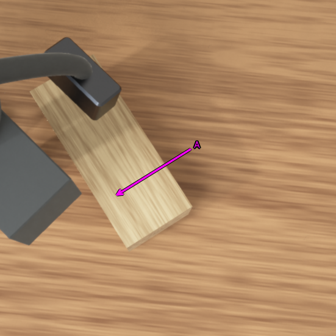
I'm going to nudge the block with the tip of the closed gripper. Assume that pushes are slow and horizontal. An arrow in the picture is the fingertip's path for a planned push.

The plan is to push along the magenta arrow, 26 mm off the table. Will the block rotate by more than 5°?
Yes

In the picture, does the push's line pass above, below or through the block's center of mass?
Below it

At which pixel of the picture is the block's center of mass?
(111, 154)

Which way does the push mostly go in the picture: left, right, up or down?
left
